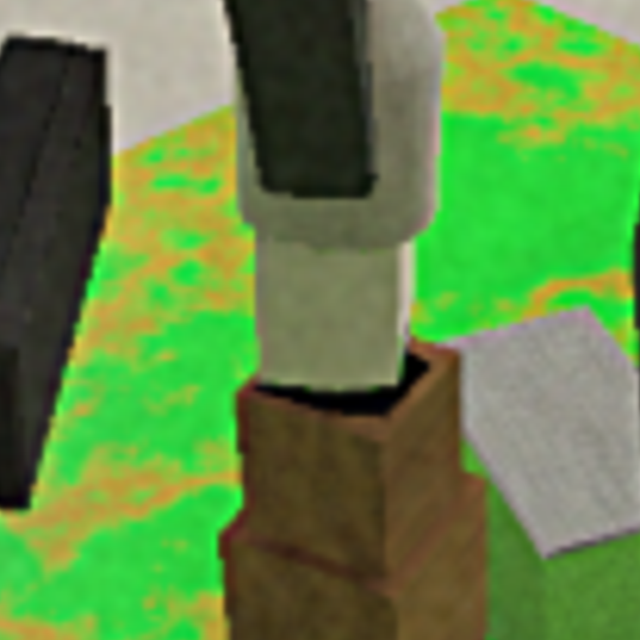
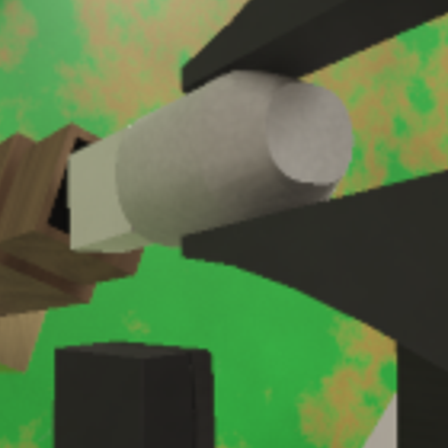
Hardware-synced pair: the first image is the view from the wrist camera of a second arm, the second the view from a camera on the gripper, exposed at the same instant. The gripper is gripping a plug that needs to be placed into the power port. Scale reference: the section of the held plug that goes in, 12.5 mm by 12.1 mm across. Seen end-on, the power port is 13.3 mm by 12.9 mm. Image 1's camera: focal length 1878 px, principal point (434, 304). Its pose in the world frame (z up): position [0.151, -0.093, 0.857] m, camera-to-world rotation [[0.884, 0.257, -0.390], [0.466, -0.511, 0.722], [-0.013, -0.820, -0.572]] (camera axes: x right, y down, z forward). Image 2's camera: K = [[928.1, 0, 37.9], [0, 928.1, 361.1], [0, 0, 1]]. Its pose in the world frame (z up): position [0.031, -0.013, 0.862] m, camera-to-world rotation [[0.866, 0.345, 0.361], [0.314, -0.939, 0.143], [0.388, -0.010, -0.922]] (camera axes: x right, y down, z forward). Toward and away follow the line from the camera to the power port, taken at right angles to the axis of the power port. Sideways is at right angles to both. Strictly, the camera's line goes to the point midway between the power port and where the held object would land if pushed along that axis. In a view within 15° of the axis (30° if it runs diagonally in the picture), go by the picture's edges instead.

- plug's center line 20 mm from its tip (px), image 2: (199, 174)
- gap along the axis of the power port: 3.3 mm
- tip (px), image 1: (337, 352)
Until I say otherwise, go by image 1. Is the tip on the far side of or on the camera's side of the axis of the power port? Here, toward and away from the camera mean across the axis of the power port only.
camera's side
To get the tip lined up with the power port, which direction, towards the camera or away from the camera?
away
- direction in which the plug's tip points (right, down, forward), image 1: [-0.03, 0.83, 0.56]
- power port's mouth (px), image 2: (103, 200)
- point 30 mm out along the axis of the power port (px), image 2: (232, 151)
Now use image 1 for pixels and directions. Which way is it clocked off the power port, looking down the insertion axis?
Counterclockwise
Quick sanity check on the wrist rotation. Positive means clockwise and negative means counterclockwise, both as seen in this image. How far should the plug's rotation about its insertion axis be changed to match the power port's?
20°
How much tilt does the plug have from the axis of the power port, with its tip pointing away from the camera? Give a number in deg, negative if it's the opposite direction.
-1
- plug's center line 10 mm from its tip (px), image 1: (337, 261)
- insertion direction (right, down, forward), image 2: [-0.39, 0.01, 0.92]
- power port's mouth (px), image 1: (348, 371)
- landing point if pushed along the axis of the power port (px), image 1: (338, 381)
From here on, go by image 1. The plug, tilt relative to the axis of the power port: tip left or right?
left
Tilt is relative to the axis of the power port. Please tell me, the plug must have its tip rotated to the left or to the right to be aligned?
To the right.
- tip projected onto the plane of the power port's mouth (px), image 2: (99, 211)
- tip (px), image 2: (110, 207)
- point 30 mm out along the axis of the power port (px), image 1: (334, 90)
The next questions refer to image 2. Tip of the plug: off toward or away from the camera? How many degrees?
Toward, 3°
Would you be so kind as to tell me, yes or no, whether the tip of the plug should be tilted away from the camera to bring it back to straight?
Yes
